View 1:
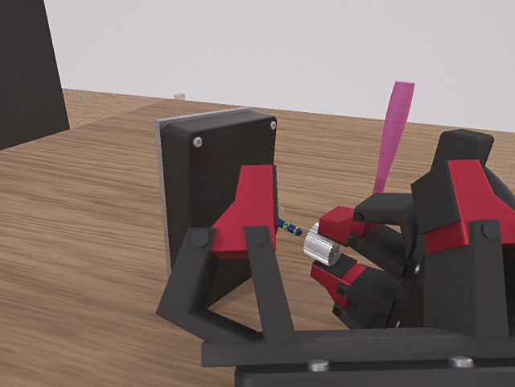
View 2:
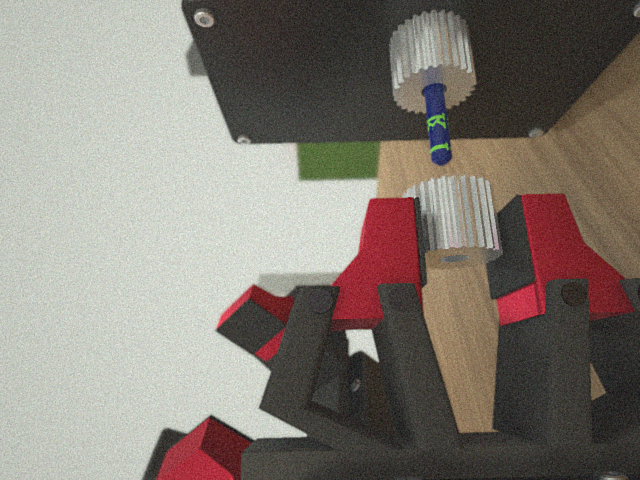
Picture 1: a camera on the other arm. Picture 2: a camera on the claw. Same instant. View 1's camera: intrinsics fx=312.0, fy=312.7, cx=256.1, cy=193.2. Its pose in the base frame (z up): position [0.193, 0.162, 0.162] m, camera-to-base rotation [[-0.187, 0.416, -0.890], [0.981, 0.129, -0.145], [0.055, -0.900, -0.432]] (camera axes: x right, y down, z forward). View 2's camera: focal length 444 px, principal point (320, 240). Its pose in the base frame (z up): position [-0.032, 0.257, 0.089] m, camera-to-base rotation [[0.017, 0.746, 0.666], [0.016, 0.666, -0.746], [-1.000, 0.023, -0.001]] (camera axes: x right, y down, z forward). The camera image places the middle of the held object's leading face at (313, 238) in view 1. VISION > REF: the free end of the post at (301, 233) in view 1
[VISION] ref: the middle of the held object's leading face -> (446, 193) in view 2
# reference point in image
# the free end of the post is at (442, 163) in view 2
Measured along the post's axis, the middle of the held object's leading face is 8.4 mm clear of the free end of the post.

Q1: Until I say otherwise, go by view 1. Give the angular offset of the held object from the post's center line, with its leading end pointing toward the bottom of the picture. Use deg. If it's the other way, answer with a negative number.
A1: 0

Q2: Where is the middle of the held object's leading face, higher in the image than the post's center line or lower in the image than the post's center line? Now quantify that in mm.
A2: 0.4 mm higher

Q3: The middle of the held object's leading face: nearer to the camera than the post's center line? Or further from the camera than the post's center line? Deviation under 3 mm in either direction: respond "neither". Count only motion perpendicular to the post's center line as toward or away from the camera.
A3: neither

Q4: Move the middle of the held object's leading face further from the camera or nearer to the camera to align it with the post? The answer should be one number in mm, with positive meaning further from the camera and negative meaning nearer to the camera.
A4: -0.5
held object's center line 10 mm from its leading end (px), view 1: (327, 245)
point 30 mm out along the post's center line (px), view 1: (345, 254)
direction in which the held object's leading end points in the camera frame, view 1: [-0.74, -0.33, 0.58]
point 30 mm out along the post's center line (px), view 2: (456, 283)
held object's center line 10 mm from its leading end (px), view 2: (451, 233)
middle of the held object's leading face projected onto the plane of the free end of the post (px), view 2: (442, 162)
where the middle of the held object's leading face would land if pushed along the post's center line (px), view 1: (301, 232)
